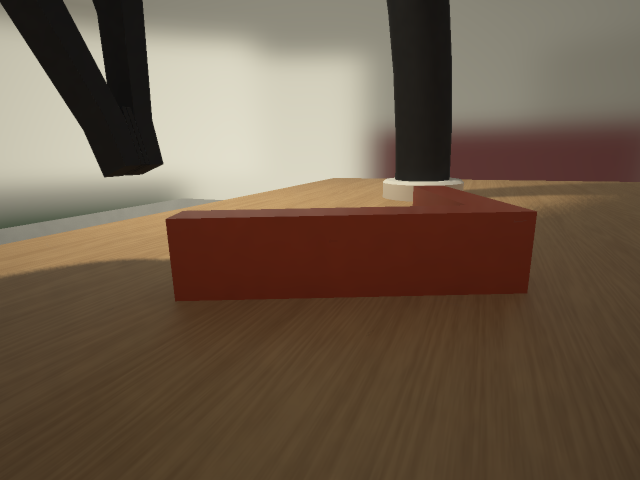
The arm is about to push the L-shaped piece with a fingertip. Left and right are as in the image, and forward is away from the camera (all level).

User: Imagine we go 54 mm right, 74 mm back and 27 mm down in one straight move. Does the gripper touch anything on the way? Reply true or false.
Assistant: true
